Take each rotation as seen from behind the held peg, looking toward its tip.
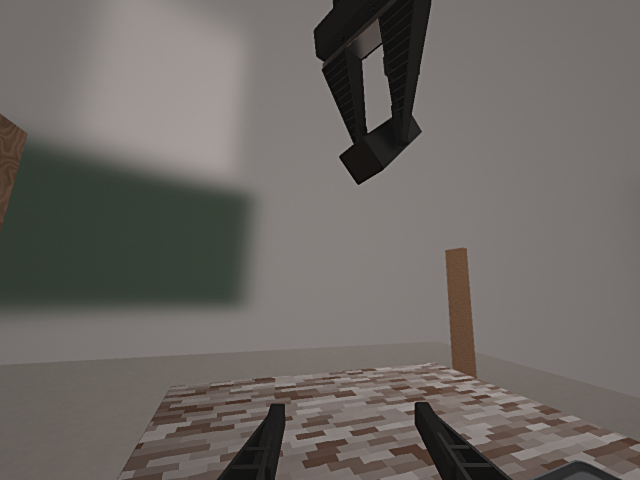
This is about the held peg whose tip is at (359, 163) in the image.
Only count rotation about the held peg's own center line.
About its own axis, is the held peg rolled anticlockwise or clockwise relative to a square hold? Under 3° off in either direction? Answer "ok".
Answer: Clockwise
